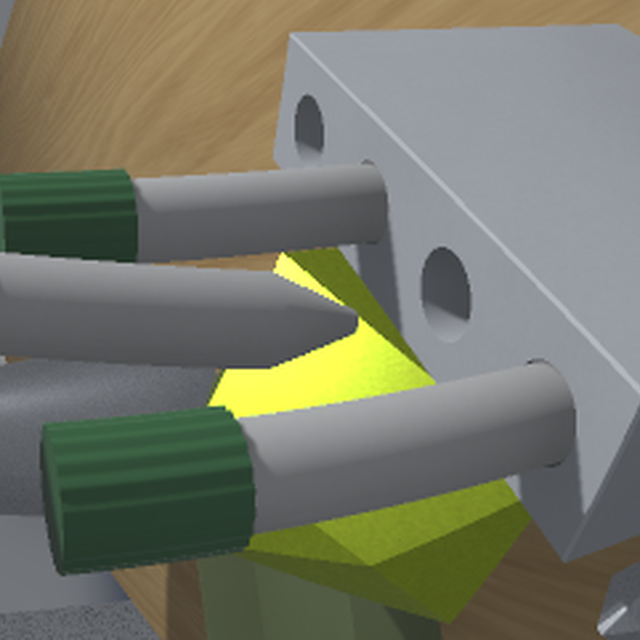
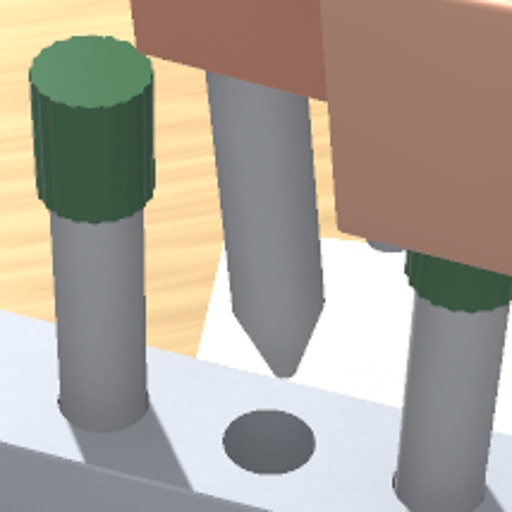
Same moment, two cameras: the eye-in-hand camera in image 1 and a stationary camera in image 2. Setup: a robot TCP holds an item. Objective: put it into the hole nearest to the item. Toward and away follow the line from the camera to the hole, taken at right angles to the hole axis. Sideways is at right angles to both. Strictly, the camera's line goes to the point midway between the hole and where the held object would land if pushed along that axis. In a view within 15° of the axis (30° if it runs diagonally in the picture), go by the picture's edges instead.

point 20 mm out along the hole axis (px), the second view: (274, 304)
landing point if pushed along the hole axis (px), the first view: (450, 306)
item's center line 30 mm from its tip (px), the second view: (260, 123)
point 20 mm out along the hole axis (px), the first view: (268, 319)
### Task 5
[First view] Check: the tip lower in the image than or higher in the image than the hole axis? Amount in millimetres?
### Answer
lower, 1.4 mm
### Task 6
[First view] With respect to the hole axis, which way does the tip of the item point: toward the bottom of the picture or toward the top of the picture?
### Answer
down
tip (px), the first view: (353, 322)
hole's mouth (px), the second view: (269, 441)
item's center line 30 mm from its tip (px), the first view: (49, 308)
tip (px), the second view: (285, 371)
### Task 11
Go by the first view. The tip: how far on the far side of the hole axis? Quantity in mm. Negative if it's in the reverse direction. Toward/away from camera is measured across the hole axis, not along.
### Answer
-0.9
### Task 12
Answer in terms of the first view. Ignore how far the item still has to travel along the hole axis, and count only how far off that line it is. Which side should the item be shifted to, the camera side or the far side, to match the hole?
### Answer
The far side, 0.9 mm.
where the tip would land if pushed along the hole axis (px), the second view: (281, 447)
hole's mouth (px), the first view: (444, 294)
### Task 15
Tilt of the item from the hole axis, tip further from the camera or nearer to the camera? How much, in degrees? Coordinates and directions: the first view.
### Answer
nearer, 3.5°
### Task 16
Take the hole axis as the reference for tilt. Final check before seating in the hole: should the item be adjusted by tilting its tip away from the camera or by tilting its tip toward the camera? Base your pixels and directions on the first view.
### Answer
It should be adjusted by tilting its tip 3.5° away from the camera.
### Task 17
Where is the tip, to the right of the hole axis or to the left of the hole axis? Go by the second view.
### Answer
right
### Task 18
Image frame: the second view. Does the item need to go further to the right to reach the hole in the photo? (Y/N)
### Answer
N
